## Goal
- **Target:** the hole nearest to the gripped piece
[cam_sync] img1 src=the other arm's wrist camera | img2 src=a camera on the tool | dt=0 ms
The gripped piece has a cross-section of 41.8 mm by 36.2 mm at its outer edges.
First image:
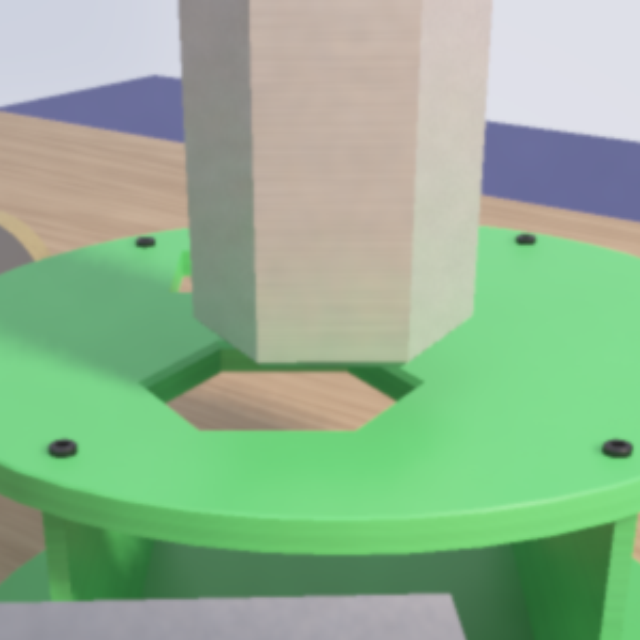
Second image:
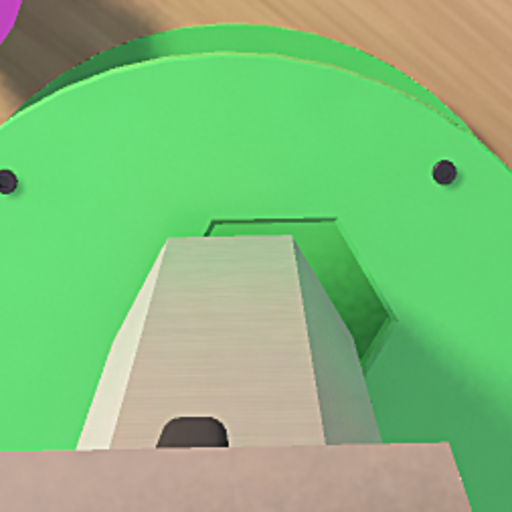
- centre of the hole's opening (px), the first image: (280, 382)
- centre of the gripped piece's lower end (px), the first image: (332, 323)
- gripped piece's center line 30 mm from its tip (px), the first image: (333, 115)
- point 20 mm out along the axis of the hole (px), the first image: (279, 252)
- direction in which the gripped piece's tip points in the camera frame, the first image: [0.02, 0.84, 0.54]
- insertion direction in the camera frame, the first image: [0.02, 0.85, 0.52]
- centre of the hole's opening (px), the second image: (276, 324)
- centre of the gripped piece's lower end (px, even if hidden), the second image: (233, 338)
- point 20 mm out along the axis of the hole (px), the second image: (279, 358)
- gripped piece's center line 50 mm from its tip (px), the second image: (229, 435)
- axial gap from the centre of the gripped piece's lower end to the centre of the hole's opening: 9.4 mm
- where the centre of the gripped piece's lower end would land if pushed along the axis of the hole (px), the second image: (233, 322)
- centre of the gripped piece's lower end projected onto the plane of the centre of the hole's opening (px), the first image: (331, 383)
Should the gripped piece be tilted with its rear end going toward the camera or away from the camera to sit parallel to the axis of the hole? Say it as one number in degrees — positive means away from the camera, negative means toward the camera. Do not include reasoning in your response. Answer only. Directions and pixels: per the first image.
2
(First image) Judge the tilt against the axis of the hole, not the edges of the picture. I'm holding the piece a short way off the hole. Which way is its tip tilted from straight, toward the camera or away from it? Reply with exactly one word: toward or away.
away
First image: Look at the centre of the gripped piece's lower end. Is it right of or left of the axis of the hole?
right
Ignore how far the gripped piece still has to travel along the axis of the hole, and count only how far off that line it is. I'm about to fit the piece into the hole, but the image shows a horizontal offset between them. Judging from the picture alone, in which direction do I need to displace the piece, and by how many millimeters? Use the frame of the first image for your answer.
Left, 7.8 mm.
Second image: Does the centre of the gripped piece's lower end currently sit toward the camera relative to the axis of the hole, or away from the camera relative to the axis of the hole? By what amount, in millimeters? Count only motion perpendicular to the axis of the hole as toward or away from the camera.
toward, 0.4 mm
